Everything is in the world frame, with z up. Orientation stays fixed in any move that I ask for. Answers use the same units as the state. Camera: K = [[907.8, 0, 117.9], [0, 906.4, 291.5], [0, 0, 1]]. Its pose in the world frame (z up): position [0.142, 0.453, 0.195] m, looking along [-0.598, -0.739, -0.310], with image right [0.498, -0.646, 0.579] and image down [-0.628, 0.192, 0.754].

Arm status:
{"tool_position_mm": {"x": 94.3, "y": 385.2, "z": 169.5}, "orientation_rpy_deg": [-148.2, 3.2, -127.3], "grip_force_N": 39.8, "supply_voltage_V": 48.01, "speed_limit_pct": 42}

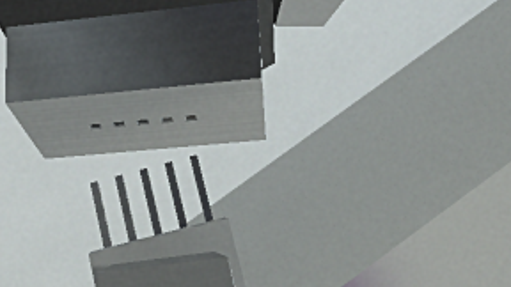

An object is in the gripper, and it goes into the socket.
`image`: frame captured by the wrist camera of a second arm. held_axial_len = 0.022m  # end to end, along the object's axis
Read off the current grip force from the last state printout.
39.8 N
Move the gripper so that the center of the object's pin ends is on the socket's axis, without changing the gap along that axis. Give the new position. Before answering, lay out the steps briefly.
Now at {"x": 94.3, "y": 385.2, "z": 169.5}
Move by {"x": -2.7, "y": -2.7, "z": -0.4}
x: 94.3 - 2.7 = 91.6
y: 385.2 - 2.7 = 382.5
z: 169.5 - 0.4 = 169.1
=> {"x": 91.6, "y": 382.5, "z": 169.1}
